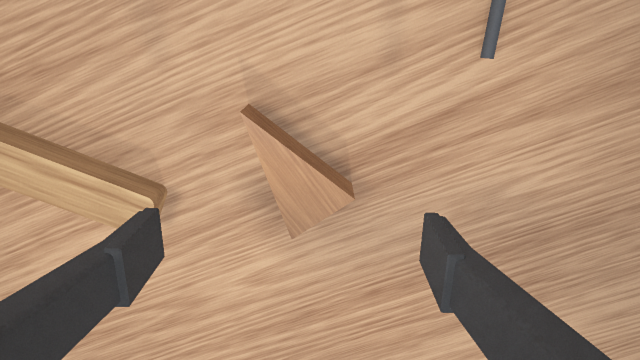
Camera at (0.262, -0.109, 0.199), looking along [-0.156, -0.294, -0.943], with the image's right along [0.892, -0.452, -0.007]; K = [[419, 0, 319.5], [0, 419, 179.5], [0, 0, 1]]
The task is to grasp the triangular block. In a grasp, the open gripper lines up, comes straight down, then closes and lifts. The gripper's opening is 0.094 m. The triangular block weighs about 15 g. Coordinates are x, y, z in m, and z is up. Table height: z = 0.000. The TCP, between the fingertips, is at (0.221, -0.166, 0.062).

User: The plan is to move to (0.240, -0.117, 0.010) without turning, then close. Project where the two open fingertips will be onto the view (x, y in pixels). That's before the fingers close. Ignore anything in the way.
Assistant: (180, 70) and (394, 74)

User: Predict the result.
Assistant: The fingers miss it, and close on air.

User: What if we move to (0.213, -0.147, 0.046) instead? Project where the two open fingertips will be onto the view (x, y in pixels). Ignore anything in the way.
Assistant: (133, 183) and (374, 187)
